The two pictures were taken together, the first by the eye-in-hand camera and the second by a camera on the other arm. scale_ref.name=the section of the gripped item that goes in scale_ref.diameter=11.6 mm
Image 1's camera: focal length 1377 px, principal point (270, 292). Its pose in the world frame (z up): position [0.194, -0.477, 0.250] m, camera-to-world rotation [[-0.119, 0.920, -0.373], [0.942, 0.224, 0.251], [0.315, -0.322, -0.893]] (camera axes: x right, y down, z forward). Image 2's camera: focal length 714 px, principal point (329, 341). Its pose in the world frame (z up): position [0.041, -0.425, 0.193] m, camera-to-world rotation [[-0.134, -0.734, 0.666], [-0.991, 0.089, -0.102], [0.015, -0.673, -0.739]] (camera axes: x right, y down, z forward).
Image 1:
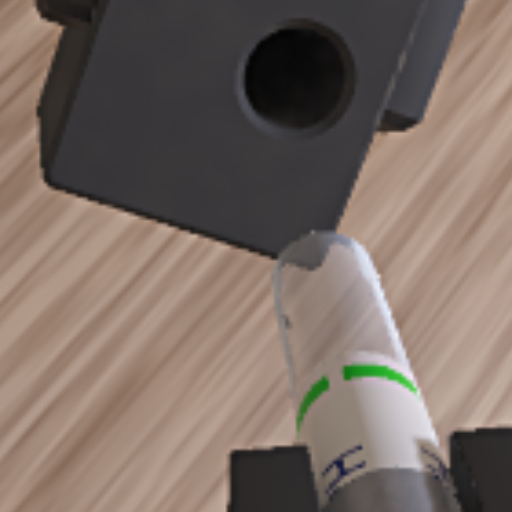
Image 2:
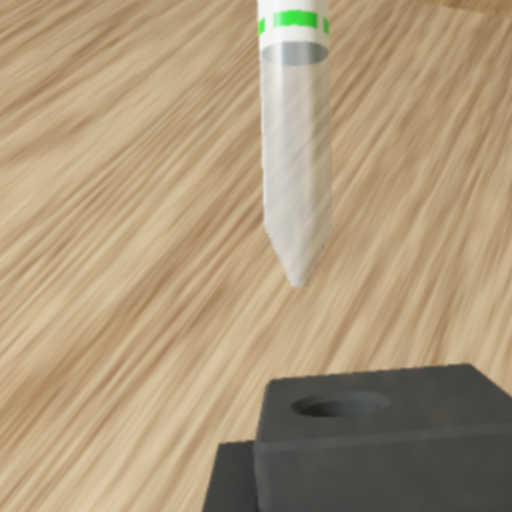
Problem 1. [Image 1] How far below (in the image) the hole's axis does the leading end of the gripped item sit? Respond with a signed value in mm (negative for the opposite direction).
16.2
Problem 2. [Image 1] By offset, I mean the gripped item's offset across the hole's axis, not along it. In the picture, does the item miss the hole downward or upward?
It misses downward in the picture.
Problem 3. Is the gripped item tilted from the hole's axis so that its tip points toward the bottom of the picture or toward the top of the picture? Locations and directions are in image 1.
Up
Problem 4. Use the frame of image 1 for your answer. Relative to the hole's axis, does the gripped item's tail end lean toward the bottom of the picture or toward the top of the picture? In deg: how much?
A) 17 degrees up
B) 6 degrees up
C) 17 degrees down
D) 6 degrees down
D
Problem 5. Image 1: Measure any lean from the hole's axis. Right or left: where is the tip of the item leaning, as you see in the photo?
right
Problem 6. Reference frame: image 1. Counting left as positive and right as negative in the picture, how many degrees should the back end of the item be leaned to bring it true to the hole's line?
-5°
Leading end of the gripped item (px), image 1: (313, 244)
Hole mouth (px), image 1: (296, 80)
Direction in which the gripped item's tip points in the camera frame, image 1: [-0.08, -0.42, 0.91]
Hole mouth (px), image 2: (341, 403)
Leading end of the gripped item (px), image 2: (300, 287)
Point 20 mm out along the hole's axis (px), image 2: (331, 271)
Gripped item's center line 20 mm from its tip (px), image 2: (297, 168)
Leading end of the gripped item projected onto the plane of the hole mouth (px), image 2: (308, 383)
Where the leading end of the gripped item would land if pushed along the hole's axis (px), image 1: (286, 206)
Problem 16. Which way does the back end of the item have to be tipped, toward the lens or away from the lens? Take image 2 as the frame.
Toward the lens
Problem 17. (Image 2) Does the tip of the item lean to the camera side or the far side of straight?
It leans to the camera side, by 7°.
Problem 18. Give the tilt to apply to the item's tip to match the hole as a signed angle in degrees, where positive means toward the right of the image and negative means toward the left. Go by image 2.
+3°
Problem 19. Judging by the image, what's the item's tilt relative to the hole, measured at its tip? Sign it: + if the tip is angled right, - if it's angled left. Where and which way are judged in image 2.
-3°
